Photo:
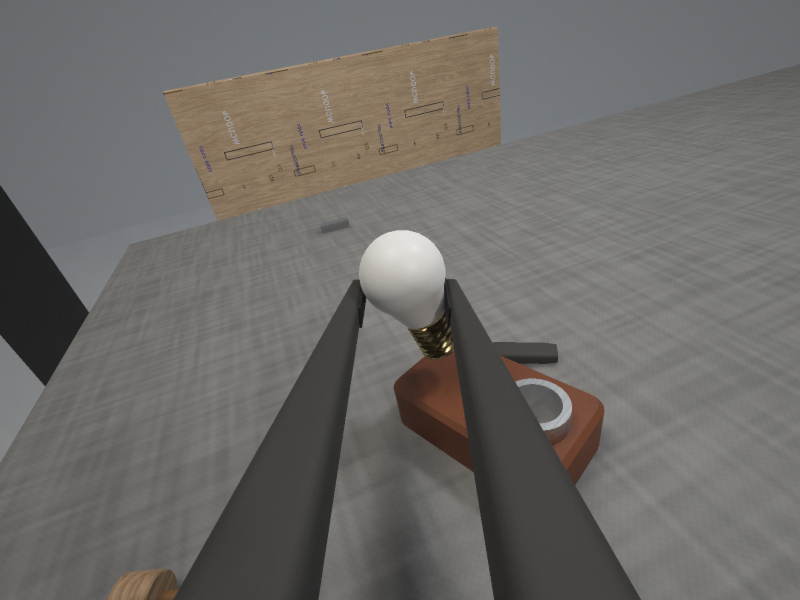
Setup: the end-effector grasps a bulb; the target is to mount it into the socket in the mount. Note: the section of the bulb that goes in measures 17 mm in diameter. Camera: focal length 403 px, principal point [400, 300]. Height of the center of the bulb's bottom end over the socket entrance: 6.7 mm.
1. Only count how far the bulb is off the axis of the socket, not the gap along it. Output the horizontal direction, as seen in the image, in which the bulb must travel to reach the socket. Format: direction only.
right
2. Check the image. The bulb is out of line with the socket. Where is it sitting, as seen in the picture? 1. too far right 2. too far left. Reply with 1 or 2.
2
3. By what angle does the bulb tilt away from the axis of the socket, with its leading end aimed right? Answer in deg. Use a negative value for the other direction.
+17
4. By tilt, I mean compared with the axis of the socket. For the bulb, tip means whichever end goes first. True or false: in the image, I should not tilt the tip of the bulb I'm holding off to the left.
False
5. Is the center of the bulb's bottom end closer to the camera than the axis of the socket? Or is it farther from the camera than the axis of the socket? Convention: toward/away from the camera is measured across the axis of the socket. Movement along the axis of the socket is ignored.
farther
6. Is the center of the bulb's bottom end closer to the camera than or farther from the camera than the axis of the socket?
farther
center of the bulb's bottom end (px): [441, 345]
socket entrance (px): [535, 402]
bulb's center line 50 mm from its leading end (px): [384, 241]
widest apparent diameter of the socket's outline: 55 px
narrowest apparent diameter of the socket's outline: 39 px
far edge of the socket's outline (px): [531, 384]
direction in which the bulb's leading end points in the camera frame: [0.44, 0.77, 0.47]
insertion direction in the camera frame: [0.16, 0.83, 0.53]
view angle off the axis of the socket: 43 degrees
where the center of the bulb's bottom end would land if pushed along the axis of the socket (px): [443, 358]
